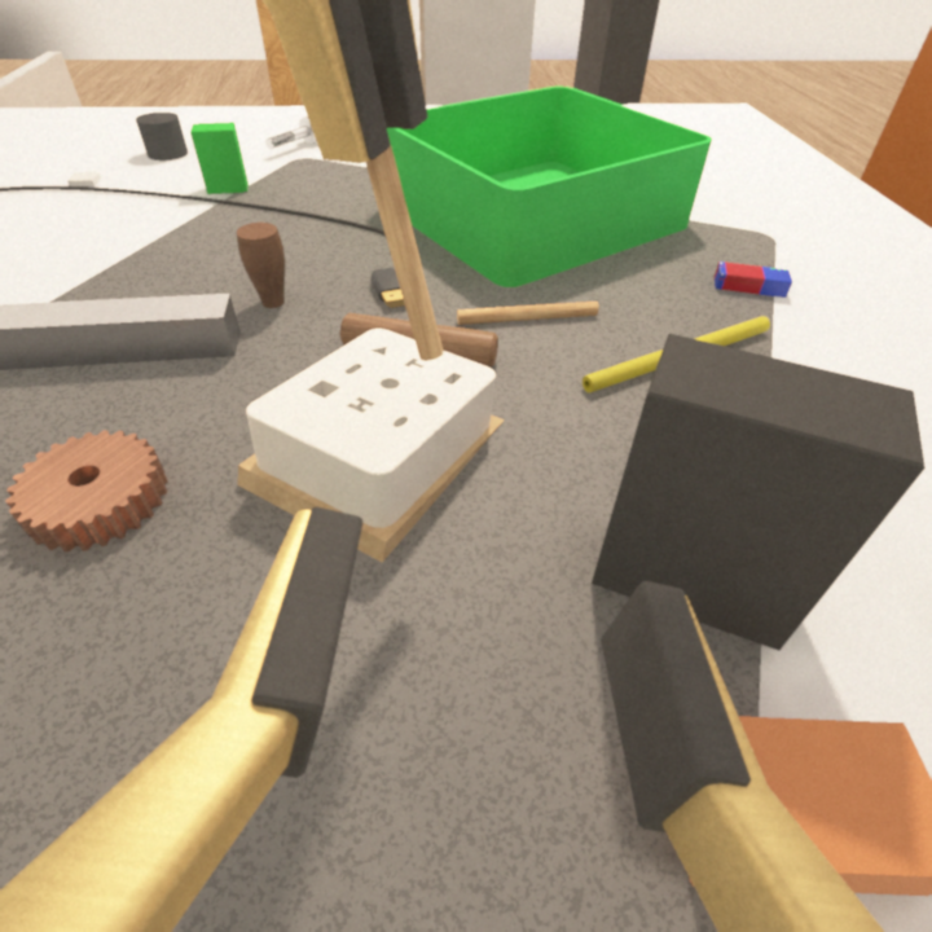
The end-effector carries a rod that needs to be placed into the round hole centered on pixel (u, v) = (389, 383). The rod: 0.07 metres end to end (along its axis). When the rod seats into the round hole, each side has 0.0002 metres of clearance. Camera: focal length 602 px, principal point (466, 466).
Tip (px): (431, 355)
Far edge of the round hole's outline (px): (390, 378)
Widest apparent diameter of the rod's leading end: 24 px
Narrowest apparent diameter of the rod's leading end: 9 px
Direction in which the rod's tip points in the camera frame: [0.21, 0.82, 0.53]
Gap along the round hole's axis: 33.0 mm
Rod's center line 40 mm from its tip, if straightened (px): (436, 209)

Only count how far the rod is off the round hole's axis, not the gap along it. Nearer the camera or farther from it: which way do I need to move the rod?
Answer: Farther from it.

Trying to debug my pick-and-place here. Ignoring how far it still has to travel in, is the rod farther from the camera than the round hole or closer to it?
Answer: Closer

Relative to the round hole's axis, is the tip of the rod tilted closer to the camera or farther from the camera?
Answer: Closer

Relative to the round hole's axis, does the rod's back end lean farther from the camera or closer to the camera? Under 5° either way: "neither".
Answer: Farther
